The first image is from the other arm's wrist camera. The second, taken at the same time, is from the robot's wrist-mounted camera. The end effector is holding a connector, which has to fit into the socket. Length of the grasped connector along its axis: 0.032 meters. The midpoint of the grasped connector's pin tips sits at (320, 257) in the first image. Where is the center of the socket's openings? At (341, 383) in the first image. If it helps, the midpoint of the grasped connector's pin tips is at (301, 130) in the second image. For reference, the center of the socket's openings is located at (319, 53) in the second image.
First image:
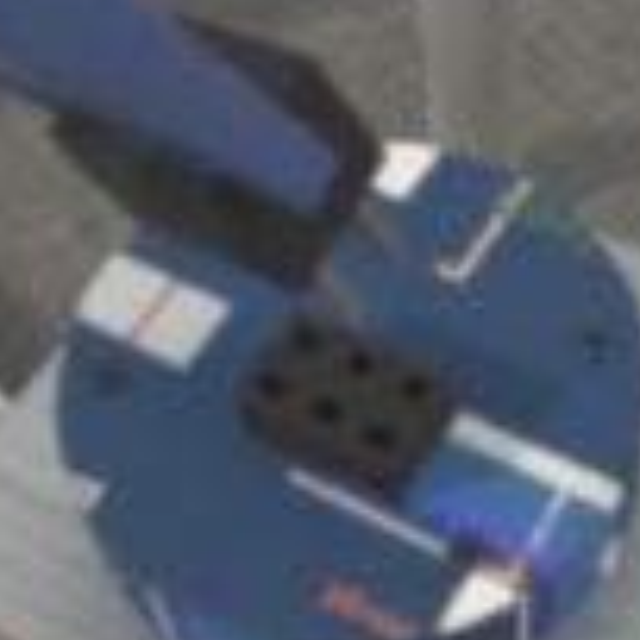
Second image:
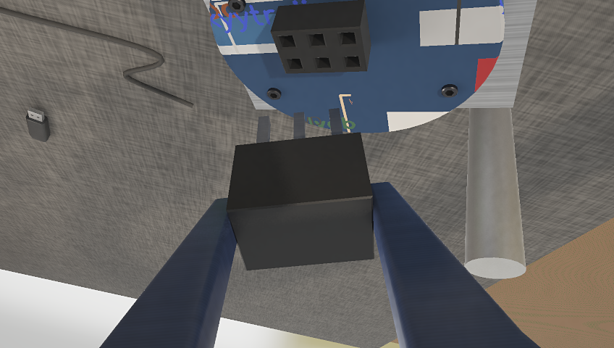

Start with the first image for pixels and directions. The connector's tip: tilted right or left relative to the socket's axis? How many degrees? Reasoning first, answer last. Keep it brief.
Tip at (320, 257)
10 mm back along its center line: (278, 212)
If it were straight, that would be at (310, 200)
The difference has a component of 33.9 px left
At about 9.38 px/mm, that's 33.9 / 9.38 = 3.6 mm
Its tail end leans asin(3.6 / 10) = 21° that way, so its tip points right
=> 21° right
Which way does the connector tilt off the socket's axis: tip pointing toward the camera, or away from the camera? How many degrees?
2° away
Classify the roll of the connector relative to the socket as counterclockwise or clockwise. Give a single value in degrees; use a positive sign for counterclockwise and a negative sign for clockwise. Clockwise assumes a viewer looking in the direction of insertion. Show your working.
Across its tip, its midline runs from (295, 296) to (345, 220)
Matched to the socket, that would run from (298, 297) to (341, 219)
So it's rolled about 5° clockwise
=> -5
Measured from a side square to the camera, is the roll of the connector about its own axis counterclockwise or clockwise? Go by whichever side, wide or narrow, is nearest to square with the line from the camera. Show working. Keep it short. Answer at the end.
Across its tip, its midline runs from (295, 296) to (345, 220)
Square to the camera, that would run from (286, 289) to (354, 226)
So it's rolled about 19° counterclockwise
=> Counterclockwise
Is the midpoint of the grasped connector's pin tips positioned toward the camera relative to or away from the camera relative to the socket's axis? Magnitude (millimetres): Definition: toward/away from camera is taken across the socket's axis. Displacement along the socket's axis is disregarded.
0.1 mm toward
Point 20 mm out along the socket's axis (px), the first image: (324, 287)
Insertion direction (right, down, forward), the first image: [-0.01, 0.54, 0.84]
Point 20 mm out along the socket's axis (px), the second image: (306, 112)
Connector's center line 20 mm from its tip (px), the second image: (303, 189)
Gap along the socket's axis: 25.6 mm
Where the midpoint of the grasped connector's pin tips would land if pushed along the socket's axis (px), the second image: (319, 52)
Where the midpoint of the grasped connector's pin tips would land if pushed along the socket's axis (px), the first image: (342, 383)
